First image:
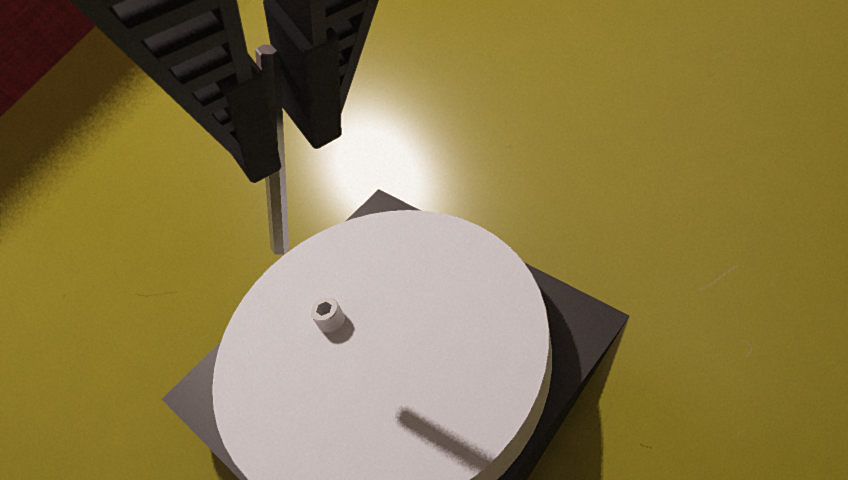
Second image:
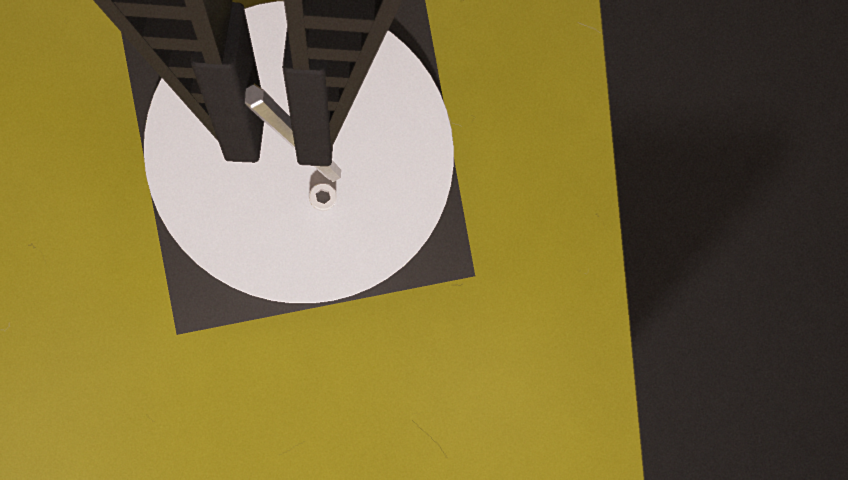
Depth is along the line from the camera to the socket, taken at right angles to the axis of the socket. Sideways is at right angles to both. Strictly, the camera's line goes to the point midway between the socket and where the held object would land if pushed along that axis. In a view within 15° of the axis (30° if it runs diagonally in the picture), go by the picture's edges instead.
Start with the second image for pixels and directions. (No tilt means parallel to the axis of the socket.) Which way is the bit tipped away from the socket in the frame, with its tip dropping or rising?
dropping
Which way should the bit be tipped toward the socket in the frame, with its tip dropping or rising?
rising
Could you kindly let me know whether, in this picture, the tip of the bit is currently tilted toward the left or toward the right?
The tip is tilted toward the right.
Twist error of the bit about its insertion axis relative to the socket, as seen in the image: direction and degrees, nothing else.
clockwise 14°
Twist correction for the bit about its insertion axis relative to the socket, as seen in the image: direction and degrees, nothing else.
counterclockwise 14°
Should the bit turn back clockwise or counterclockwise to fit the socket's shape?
counterclockwise
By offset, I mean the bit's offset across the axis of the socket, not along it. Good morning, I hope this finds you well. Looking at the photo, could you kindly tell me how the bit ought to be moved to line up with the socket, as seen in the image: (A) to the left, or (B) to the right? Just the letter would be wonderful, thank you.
A
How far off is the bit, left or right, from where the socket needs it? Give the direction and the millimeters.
2 mm right
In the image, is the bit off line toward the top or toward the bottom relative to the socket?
Toward the top
